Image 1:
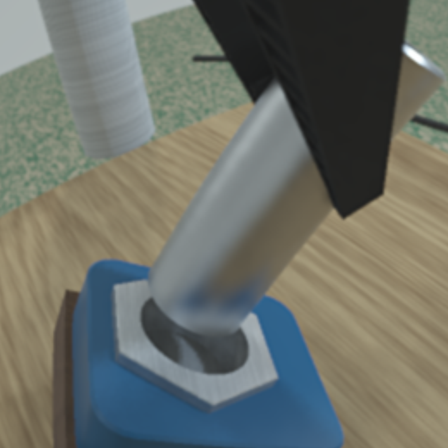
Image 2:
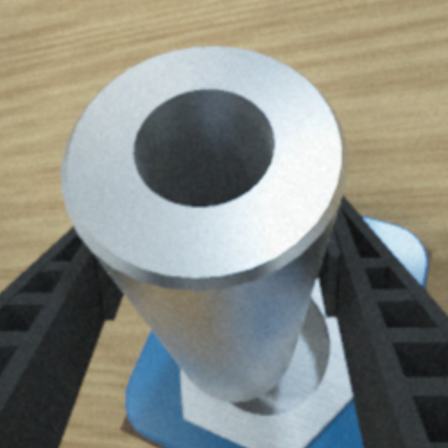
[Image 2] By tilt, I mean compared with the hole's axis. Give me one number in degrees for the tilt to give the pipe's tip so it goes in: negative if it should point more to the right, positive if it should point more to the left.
-6°
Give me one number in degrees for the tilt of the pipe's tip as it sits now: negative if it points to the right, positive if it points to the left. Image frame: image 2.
+6°
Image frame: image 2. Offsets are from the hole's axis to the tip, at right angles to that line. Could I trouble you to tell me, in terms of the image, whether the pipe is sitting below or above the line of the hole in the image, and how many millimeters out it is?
Above, 0.9 mm
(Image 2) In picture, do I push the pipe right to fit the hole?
Yes
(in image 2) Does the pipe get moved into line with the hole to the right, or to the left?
right
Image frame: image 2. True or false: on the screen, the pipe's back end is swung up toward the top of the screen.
True
